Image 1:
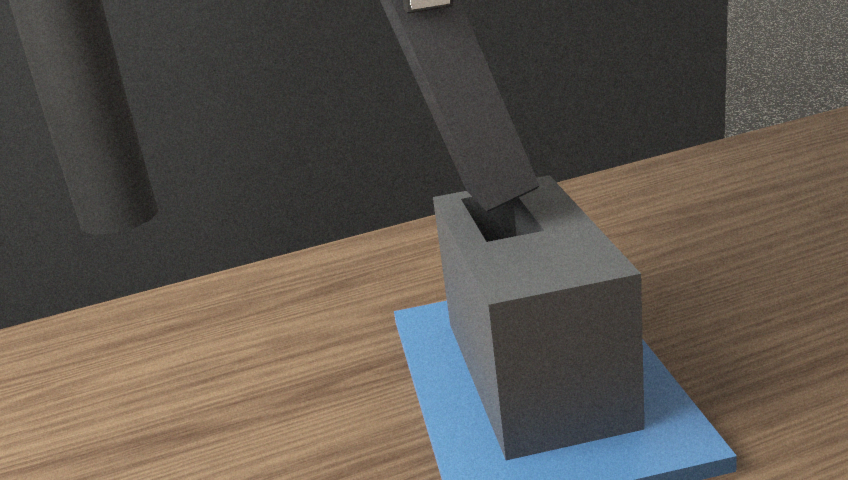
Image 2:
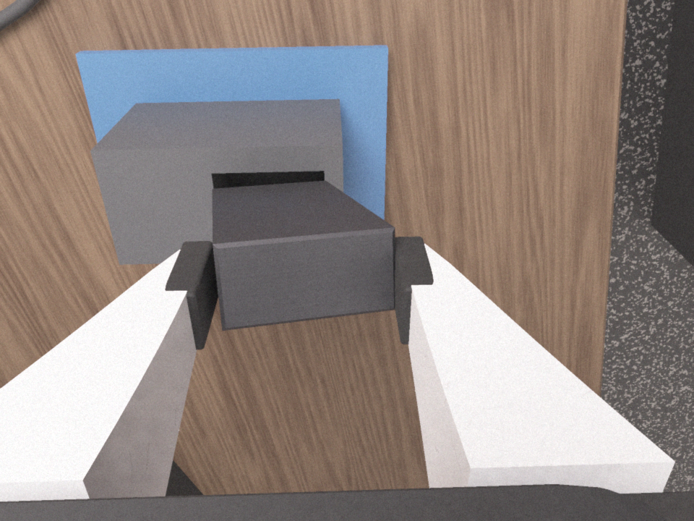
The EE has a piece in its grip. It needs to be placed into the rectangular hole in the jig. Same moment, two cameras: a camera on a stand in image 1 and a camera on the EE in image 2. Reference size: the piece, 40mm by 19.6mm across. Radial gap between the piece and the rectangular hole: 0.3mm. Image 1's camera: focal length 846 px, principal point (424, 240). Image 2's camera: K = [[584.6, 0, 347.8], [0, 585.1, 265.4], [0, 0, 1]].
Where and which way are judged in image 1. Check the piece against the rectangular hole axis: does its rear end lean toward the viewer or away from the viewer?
Away

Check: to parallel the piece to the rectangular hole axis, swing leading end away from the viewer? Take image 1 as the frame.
Yes

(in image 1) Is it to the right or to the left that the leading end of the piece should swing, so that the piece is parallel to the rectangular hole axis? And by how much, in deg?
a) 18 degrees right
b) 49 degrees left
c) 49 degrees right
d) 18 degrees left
d

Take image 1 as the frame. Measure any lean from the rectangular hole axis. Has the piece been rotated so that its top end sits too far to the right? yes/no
no

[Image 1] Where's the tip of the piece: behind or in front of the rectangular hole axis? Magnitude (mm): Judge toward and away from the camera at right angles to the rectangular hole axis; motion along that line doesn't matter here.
Behind, 1.5 mm

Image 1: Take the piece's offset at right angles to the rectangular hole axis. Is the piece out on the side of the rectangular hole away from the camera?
Yes

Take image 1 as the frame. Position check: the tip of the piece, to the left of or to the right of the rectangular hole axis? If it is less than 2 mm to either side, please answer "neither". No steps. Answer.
neither

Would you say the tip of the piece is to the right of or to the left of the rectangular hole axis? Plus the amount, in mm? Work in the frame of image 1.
Right, 1.3 mm
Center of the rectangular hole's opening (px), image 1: (500, 213)
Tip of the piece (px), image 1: (501, 190)
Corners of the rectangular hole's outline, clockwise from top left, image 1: (460, 198), (512, 189), (544, 230), (486, 242)
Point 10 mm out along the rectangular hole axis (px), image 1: (497, 188)
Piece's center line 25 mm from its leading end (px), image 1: (473, 126)
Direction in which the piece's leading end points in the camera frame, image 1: [0.42, 0.87, 0.25]
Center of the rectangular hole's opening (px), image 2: (270, 197)
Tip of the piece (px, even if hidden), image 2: (272, 211)
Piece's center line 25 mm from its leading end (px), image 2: (279, 225)
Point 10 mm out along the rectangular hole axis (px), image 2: (267, 209)
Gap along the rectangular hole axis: 8.3 mm
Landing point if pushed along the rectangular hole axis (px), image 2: (273, 201)
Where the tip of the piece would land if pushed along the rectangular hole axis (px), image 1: (503, 211)
